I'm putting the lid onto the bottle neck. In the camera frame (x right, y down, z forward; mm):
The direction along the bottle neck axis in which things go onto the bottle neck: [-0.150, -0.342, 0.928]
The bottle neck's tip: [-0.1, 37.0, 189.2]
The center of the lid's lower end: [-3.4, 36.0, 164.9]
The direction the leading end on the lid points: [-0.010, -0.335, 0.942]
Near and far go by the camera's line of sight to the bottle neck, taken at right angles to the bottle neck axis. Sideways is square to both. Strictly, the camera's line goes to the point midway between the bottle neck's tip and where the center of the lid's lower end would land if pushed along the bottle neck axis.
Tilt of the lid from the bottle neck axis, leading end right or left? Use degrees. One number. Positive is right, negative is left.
+7.7

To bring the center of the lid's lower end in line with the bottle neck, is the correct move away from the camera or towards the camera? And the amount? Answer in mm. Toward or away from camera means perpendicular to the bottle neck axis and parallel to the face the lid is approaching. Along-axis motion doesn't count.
11 mm away

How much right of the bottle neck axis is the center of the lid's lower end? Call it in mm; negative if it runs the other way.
-4

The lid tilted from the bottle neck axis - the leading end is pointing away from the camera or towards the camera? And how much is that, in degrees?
2.4 degrees away
